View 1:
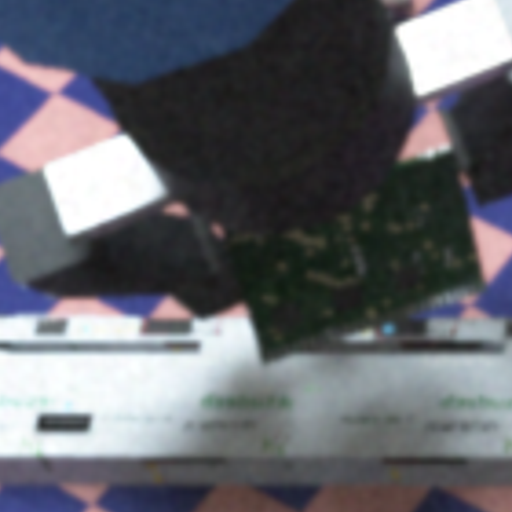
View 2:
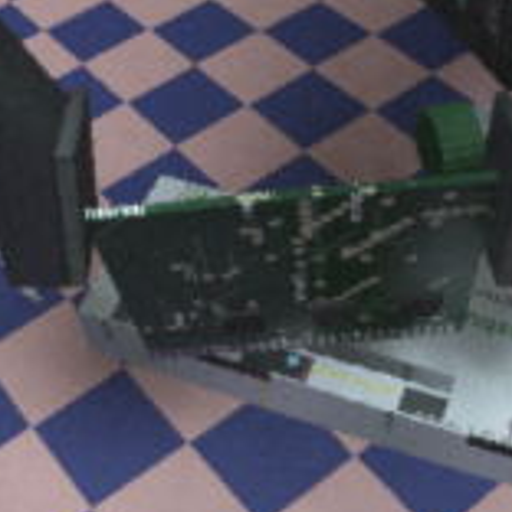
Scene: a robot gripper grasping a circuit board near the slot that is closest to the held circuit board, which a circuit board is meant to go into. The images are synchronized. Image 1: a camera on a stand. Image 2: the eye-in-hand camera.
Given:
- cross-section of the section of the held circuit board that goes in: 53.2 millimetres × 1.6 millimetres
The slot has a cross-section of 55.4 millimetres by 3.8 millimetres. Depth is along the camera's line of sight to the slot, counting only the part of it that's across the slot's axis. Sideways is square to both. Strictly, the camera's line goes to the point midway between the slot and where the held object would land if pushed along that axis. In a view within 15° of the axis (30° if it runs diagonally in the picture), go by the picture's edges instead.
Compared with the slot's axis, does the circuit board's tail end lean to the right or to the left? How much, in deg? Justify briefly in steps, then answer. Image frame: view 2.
Lower end at (306, 343)
30 mm back along its center line: (297, 259)
If it were straight, that would be at (304, 230)
The difference has a component of 8.0 px to the left
At about 7.02 px/mm, that's 8.0 / 7.02 = 1.1 mm
Its tail end leans asin(1.1 / 30) = 2° that way, so its lower end points to the right
=> Left, 2°
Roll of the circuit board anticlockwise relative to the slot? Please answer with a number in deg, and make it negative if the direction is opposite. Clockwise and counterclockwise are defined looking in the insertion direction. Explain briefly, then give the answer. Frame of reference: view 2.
Across its lower end, its midline runs from (156, 355) to (456, 329)
Matched to the slot, that would run from (169, 299) to (451, 388)
So it's rolled about 24° anticlockwise
=> 24
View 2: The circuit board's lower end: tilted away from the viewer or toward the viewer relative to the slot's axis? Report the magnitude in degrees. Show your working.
Lower end at (306, 343)
30 mm back along its center line: (297, 259)
If it were straight, that would be at (304, 230)
The difference has a component of 27.2 px toward the viewer
At about 5.41 px/mm, that's 27.2 / 5.41 = 5.0 mm
Its tail end leans asin(5.0 / 30) = 10° that way, so its lower end points away from the viewer
=> Away, 10°
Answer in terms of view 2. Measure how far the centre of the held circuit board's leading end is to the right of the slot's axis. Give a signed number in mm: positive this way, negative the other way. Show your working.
Lower end at (306, 343), slot at (302, 340)
Gap along the axis ≈ 4.5 mm
Pushed straight in, it lands at (306, 357)
Its miss has a component of 3.6 px to the right
Scale that way ≈ 5.69 px/mm
Offset = 3.6 / 5.69 = 0.6 mm
=> 0.6
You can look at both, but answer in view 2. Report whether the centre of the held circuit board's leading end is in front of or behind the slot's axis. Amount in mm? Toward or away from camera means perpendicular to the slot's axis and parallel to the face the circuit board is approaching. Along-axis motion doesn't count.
In front, 3.5 mm
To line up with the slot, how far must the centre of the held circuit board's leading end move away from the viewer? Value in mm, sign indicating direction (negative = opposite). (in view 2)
3.5
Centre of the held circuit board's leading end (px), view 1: (376, 326)
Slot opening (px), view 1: (385, 347)
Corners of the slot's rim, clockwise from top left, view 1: (267, 340), (506, 341), (504, 355), (264, 354)
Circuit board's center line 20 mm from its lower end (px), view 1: (360, 266)
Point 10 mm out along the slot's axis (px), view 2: (302, 308)
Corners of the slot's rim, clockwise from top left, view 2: (166, 289), (456, 376), (450, 394), (157, 305)
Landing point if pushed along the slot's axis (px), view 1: (379, 336)
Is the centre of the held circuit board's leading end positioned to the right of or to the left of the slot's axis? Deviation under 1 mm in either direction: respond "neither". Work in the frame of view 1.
neither
